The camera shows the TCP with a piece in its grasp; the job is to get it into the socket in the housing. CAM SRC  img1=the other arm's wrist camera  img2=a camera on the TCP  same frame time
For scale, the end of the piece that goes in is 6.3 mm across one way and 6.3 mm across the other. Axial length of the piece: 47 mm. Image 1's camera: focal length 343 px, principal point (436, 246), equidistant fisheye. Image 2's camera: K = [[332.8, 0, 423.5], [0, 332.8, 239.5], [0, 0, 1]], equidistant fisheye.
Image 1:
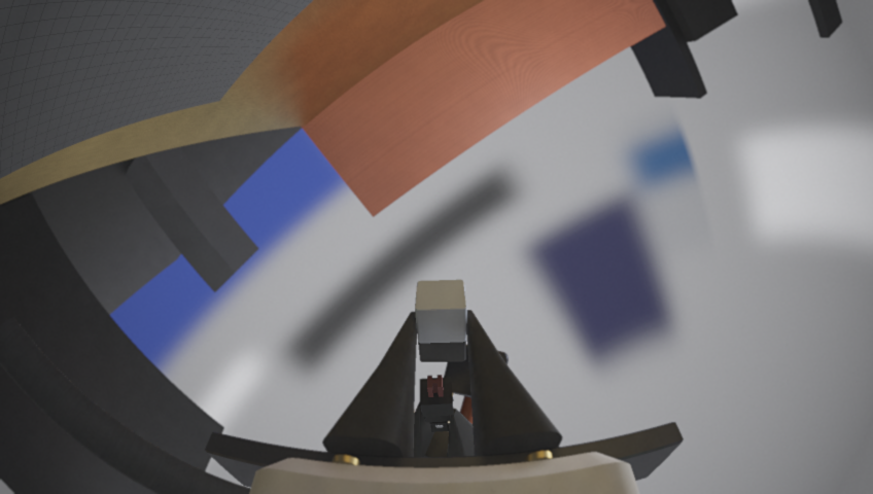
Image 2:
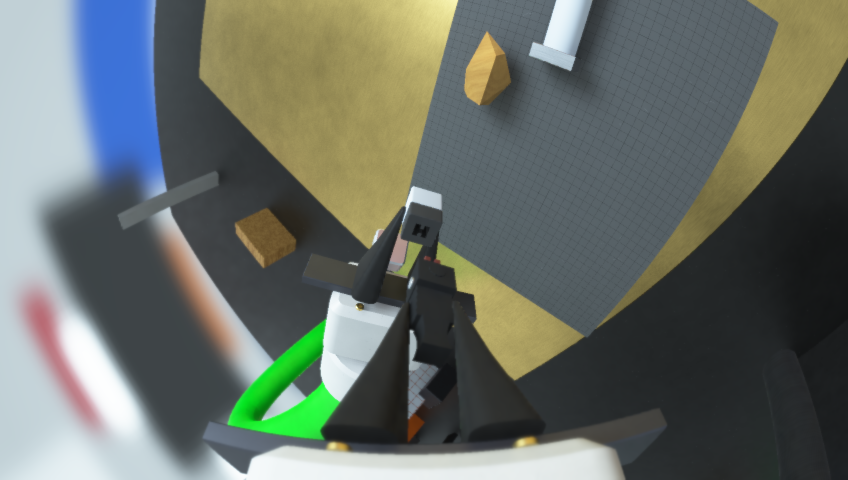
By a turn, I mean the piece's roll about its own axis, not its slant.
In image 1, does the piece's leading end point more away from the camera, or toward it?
toward
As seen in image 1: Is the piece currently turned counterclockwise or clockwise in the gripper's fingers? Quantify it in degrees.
counterclockwise, 23°
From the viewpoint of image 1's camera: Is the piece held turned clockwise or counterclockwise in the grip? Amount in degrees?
counterclockwise, 23°
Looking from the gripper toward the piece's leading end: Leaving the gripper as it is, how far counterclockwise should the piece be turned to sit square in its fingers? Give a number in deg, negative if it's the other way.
+23
